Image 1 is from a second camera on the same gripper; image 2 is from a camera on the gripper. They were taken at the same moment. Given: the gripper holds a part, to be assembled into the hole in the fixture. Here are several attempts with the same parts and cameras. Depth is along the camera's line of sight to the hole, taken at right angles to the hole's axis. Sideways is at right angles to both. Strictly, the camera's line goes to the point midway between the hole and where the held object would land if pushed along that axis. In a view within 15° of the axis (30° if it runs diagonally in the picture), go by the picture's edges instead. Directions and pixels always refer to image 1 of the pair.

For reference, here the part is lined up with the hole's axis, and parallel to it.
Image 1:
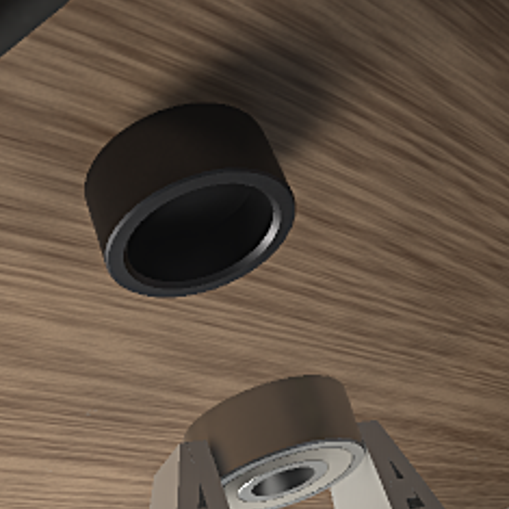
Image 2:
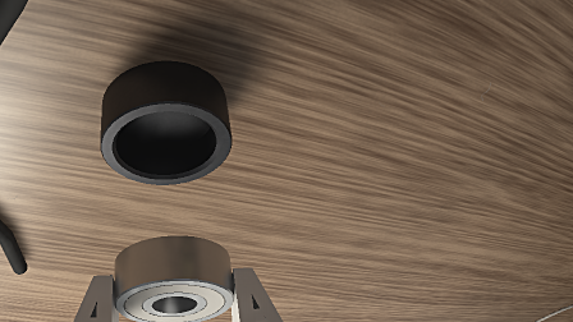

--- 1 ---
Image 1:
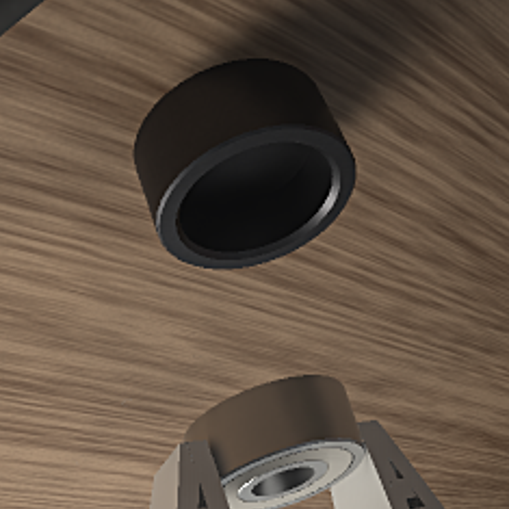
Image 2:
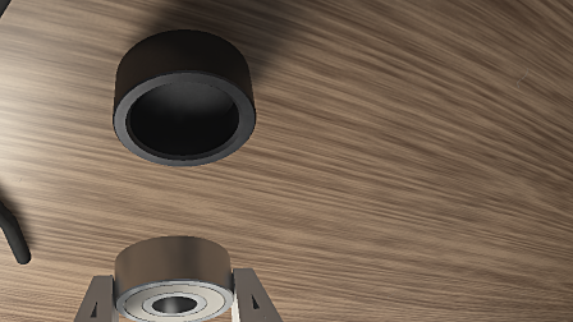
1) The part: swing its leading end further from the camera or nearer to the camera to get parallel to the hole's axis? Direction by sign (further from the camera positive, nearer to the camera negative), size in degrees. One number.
1

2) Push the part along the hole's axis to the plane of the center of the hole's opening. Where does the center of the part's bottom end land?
(212, 254)

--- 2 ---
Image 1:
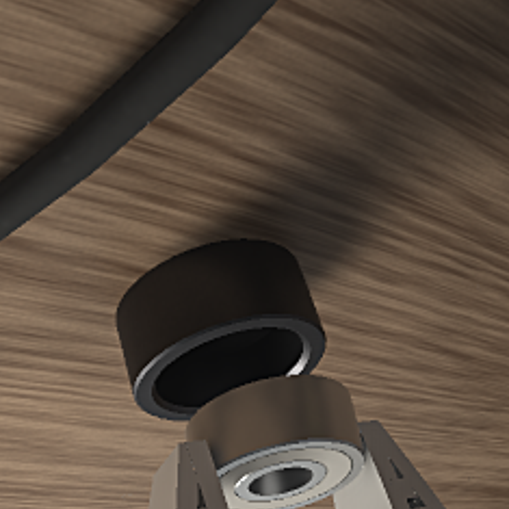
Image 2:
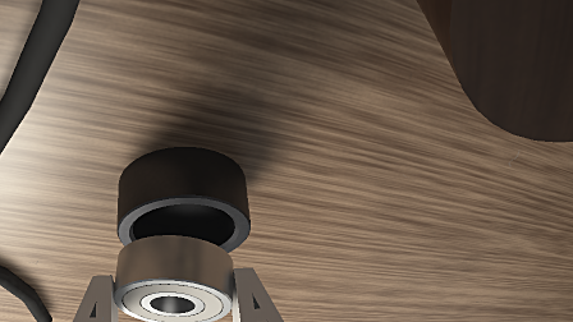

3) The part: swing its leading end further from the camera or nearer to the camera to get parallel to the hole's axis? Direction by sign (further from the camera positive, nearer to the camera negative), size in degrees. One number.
-3

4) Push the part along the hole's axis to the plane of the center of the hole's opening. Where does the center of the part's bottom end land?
(244, 339)

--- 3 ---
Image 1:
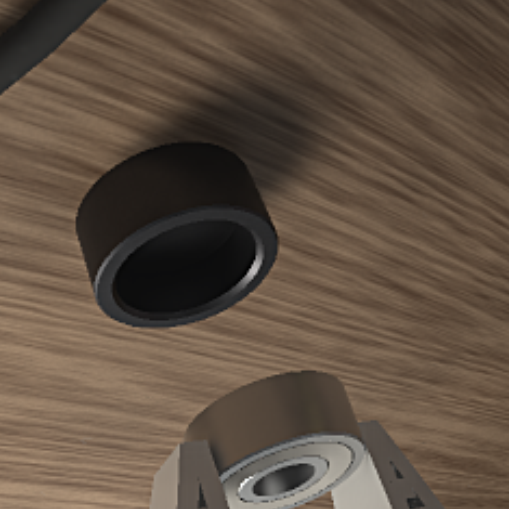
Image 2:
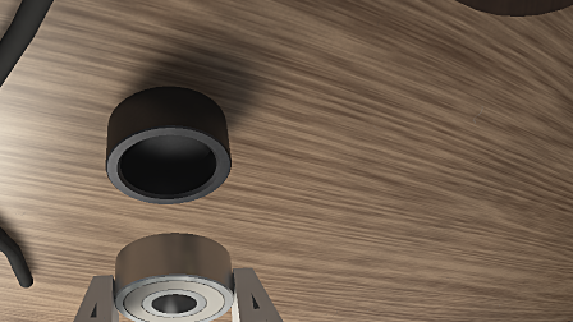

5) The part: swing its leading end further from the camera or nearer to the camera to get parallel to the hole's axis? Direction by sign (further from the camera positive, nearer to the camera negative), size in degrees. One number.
-2

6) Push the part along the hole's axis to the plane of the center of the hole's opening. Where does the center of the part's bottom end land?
(204, 245)

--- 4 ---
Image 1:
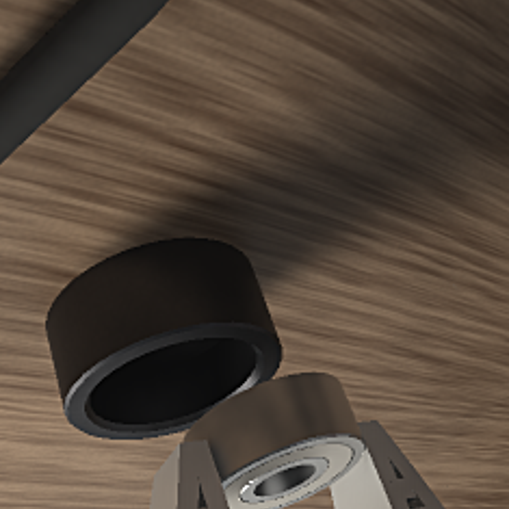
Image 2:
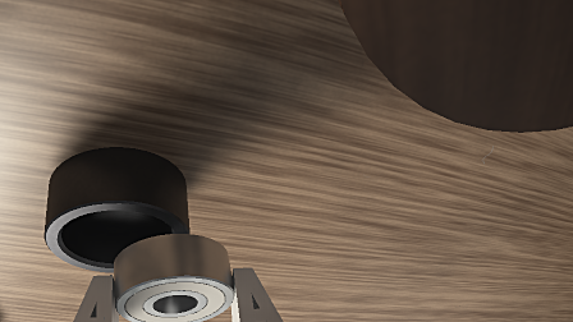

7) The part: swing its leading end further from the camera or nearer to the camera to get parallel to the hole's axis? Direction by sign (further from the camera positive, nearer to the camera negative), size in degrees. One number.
0

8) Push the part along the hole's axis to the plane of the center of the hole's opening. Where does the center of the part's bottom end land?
(250, 379)

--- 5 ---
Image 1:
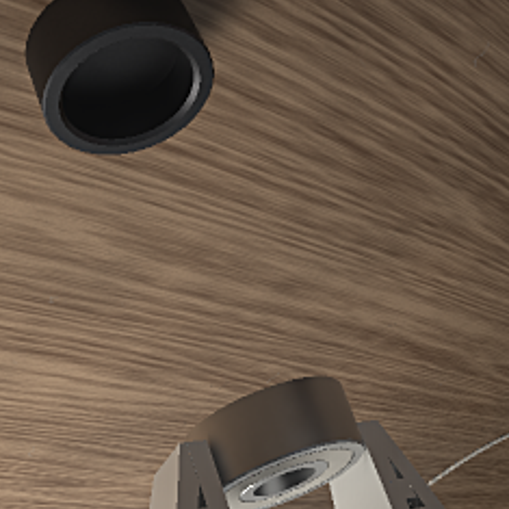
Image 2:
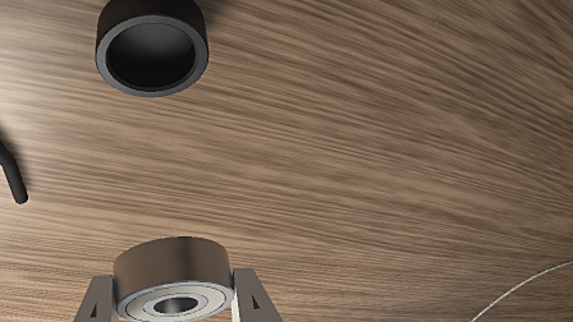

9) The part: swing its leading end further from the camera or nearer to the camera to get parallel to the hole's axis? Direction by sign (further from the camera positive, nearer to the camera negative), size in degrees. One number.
3

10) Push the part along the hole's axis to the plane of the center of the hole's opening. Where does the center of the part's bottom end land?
(142, 93)
